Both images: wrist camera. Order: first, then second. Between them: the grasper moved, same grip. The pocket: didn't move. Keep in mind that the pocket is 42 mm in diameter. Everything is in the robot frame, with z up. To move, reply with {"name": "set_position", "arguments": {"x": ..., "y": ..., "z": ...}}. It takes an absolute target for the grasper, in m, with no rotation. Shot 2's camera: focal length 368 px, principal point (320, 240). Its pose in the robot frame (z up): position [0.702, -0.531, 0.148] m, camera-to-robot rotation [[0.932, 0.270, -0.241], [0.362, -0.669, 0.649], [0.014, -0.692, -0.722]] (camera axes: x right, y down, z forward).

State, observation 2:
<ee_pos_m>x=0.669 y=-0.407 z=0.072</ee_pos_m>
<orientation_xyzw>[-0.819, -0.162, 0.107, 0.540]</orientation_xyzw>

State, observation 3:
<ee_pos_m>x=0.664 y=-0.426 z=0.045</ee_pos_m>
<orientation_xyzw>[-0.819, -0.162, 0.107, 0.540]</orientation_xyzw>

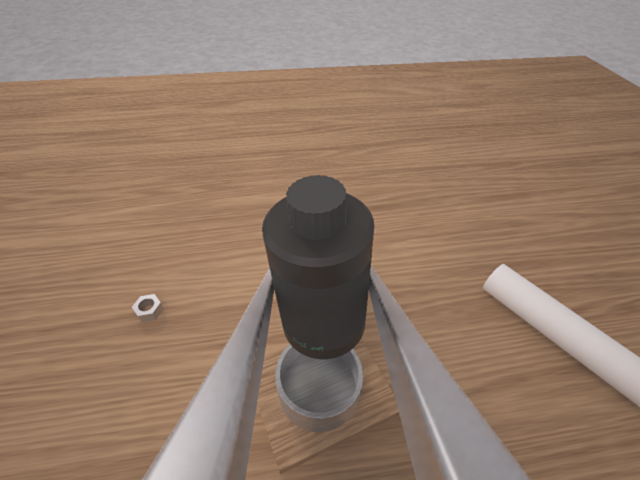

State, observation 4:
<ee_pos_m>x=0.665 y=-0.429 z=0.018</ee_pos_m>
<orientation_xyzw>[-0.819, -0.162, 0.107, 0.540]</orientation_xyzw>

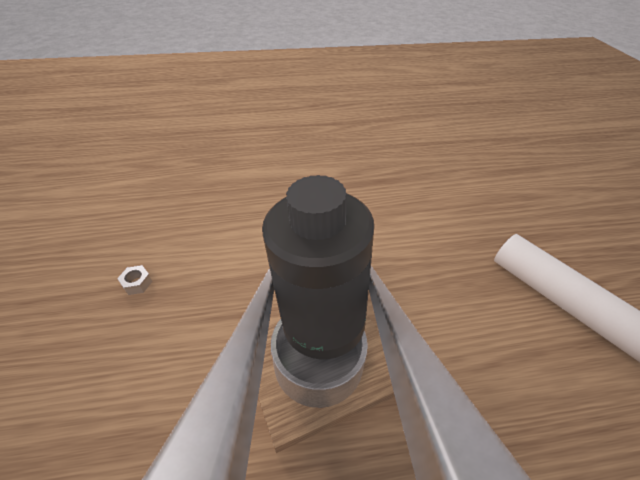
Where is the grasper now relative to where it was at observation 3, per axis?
x=0.001 y=-0.003 z=-0.027
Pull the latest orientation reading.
[-0.819, -0.162, 0.107, 0.540]
